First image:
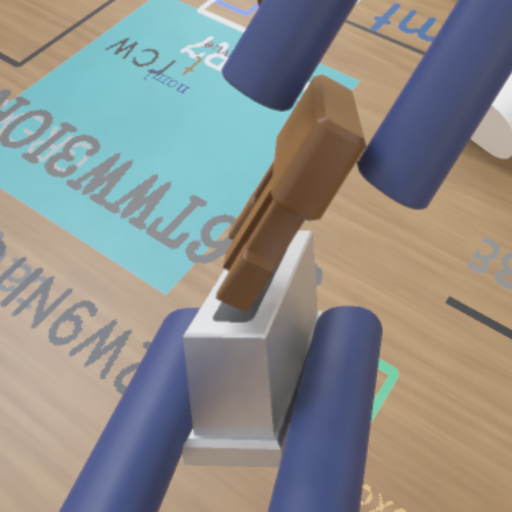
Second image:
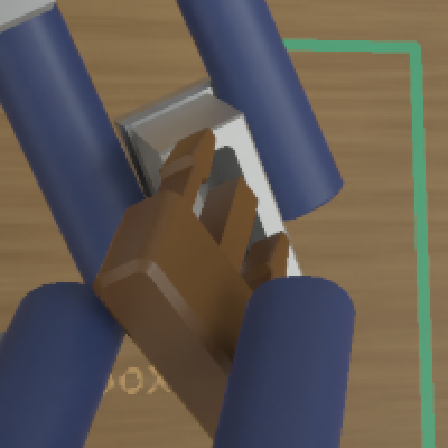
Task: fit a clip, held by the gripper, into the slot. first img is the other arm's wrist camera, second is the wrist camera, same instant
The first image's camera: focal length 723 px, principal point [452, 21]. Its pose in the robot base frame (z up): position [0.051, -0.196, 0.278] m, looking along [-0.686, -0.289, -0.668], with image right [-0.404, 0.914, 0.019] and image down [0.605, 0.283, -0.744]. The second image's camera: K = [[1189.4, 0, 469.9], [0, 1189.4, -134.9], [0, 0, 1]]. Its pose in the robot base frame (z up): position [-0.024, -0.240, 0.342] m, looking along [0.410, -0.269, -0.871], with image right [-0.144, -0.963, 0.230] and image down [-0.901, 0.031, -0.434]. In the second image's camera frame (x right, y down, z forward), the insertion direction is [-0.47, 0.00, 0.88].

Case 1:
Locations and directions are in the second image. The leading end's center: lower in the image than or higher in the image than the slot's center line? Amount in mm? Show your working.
Leading end at [234, 193], slot at [239, 231]
Gap along the axis ≈ 6.5 mm
Pushed straight in, it lands at [221, 182]
Its miss has a component of 51.4 px toward the top of the picture
Scale that way ≈ 6.82 px/mm
Offset = 51.4 / 6.82 = 7.5 mm
=> higher, 7.5 mm
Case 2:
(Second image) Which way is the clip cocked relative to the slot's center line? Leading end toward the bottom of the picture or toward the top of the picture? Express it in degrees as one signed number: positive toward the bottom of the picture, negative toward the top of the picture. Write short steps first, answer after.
Leading end at [234, 193]
30 mm back along its center line: [188, 346]
If it were straight, that would be at [309, 253]
The difference has a component of 88.0 px toward the bottom of the picture
At about 8.45 px/mm, that's 88.0 / 8.45 = 10.4 mm
Its back end leans asin(10.4 / 30) = 20° that way, so its leading end points toward the top of the picture
=> -20
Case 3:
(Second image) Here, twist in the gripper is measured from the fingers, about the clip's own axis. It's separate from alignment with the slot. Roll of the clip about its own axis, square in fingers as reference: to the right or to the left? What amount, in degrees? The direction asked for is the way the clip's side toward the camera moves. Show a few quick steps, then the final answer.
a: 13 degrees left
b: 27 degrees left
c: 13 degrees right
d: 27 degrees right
Across its leading end, its midline runs from [191, 134] to [275, 249]
Square in the fingers, that would run from [226, 126] to [241, 257]
So it's rolled about 27° to the left
=> b
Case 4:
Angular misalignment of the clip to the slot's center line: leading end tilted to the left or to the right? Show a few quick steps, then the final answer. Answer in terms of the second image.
Leading end at [234, 193]
30 mm back along its center line: [188, 346]
If it were straight, that would be at [309, 253]
The difference has a component of 109.1 px to the left
At about 8.29 px/mm, that's 109.1 / 8.29 = 13.2 mm
Its back end leans asin(13.2 / 30) = 26° that way, so its leading end points to the right
=> right
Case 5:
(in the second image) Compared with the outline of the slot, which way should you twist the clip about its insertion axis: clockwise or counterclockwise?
Twist it clockwise.
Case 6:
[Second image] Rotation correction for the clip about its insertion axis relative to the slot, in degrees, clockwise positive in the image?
+13
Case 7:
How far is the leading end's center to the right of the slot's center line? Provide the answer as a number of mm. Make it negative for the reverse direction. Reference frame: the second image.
-2.8
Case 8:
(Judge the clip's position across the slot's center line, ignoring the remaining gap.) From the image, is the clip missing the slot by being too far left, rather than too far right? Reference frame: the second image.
Yes
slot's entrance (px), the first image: [255, 276]
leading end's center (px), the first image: [237, 268]
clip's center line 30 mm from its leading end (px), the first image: [332, 115]
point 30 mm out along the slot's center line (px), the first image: [242, 116]
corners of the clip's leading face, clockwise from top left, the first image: [229, 231], [256, 244], [247, 313], [215, 299]
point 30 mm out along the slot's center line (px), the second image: [312, 295]
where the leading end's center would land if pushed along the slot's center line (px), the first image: [240, 303]
